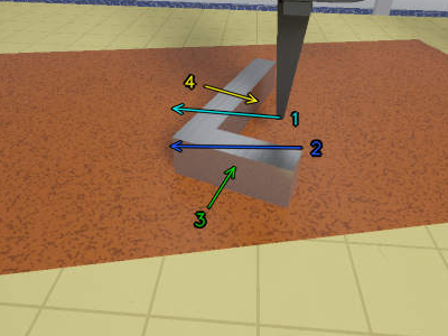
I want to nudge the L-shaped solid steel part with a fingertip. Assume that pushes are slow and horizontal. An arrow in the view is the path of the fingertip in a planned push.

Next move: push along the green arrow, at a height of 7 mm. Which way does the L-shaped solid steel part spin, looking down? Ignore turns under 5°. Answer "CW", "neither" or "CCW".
neither
